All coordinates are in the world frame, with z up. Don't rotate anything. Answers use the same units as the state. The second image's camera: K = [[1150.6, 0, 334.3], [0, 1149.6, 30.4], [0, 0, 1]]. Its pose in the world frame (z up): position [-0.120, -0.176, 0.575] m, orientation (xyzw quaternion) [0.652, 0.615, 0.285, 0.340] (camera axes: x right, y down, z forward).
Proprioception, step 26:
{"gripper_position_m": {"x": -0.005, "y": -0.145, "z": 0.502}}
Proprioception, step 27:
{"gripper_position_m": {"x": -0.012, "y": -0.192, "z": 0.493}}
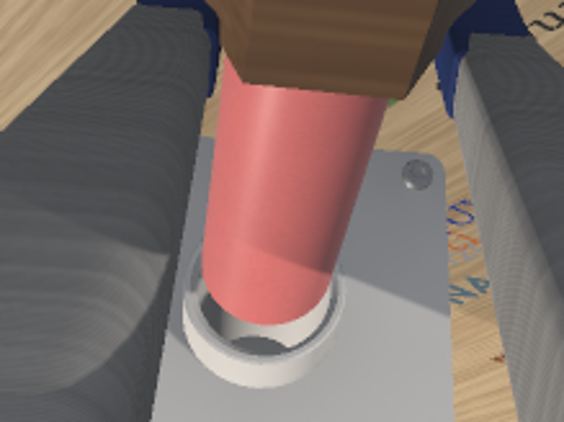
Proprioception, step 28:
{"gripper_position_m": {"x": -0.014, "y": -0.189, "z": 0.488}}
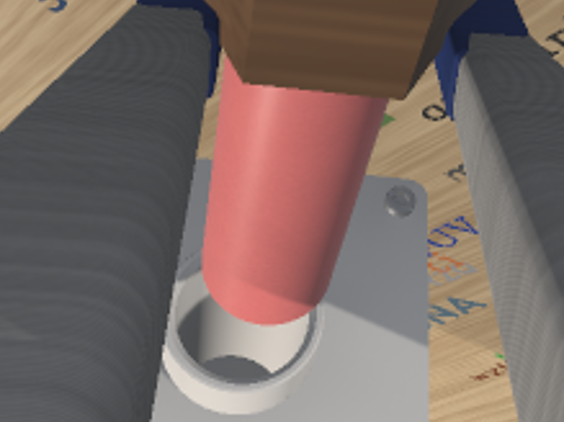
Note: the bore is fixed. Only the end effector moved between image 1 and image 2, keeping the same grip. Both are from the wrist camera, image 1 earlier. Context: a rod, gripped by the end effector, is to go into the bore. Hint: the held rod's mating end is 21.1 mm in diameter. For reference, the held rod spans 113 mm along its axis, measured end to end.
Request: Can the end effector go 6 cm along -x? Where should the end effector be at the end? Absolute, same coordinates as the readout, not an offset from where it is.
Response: {"x": -0.074, "y": -0.189, "z": 0.488}
